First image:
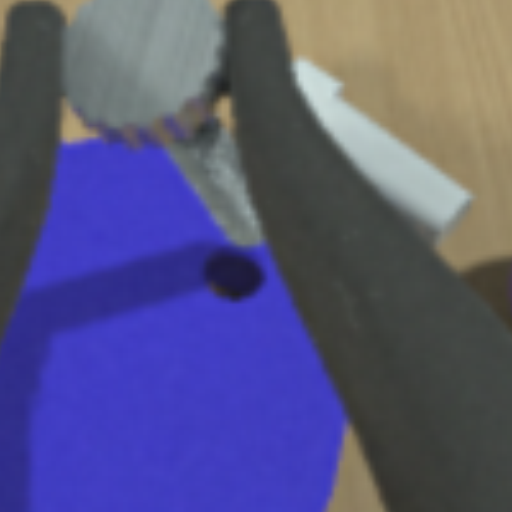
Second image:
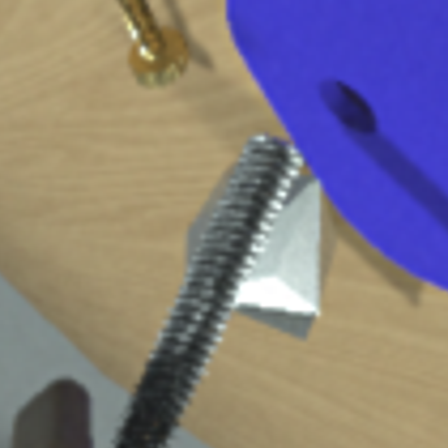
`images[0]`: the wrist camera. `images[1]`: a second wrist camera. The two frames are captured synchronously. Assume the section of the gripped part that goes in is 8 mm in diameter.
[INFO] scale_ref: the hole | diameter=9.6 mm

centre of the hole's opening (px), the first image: [234, 272]
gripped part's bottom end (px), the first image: [250, 222]
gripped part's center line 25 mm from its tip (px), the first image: [204, 152]
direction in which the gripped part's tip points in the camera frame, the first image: [0.27, 0.52, 0.81]
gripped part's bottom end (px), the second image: [276, 149]
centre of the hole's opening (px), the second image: [347, 106]
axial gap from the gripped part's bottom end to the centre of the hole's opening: 9.3 mm
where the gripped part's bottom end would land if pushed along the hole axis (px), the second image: [326, 95]
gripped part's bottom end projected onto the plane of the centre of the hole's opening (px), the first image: [248, 255]

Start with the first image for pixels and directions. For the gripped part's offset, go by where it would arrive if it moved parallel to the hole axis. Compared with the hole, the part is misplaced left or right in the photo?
Right

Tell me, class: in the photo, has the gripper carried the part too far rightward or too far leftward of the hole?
It has carried it too far rightward.

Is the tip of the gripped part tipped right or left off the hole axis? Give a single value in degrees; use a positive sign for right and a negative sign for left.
15

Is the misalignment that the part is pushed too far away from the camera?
Yes

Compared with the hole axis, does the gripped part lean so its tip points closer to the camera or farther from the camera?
farther

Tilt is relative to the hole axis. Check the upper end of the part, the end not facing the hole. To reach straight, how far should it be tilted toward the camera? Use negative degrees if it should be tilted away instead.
-11°

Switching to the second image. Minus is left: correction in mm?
3.0 mm

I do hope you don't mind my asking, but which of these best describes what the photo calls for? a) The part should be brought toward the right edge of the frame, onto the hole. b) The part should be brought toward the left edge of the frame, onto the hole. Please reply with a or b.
a

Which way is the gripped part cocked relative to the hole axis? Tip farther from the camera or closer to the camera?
farther
